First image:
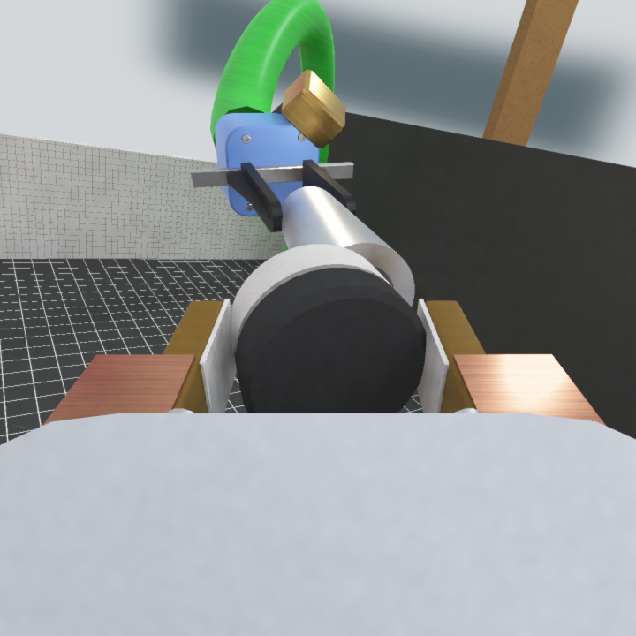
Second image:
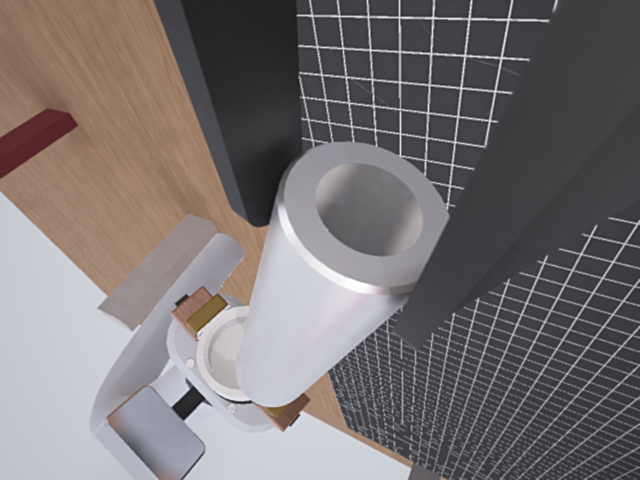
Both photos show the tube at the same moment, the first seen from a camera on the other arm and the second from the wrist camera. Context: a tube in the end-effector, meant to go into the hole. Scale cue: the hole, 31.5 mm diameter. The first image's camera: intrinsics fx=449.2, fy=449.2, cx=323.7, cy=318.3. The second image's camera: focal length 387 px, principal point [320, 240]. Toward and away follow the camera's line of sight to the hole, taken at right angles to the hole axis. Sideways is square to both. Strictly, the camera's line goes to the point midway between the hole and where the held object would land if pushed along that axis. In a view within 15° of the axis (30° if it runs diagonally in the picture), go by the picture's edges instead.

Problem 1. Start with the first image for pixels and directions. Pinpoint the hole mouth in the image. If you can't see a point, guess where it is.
[311, 321]
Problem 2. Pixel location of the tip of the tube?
[361, 296]
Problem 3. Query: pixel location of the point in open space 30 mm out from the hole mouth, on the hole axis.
[287, 273]
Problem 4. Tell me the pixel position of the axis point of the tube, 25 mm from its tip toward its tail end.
[344, 270]
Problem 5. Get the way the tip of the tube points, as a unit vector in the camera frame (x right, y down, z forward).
[0.16, 0.40, -0.90]
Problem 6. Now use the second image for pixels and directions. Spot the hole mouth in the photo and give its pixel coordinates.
[243, 348]
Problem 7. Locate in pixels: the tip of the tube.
[273, 366]
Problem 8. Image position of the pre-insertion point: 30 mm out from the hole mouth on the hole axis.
[236, 327]
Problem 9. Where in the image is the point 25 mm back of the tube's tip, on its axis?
[283, 349]
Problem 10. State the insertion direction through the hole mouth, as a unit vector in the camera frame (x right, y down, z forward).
[-0.08, 0.51, 0.85]
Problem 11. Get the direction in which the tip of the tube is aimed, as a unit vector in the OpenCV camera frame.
[-0.24, 0.51, 0.83]
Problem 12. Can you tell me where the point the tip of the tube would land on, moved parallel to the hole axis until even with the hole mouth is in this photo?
[274, 372]
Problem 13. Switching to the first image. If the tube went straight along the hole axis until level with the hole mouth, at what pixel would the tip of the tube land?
[378, 318]
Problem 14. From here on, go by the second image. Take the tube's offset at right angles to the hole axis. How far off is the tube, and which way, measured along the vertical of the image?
10.3 mm toward the bottom
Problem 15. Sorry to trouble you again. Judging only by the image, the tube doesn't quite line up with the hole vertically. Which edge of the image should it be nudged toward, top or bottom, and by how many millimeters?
Top, 10.3 mm
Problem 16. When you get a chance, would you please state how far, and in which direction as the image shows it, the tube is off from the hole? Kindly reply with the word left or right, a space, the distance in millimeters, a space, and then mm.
right 14.5 mm
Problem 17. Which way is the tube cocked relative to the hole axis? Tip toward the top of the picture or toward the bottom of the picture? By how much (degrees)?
0.4° down
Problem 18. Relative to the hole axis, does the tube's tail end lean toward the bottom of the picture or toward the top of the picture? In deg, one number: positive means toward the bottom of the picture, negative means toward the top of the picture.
-0.4
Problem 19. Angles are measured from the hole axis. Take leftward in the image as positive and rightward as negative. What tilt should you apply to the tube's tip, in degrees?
-9.2°
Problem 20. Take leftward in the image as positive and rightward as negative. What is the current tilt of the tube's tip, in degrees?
9.2°
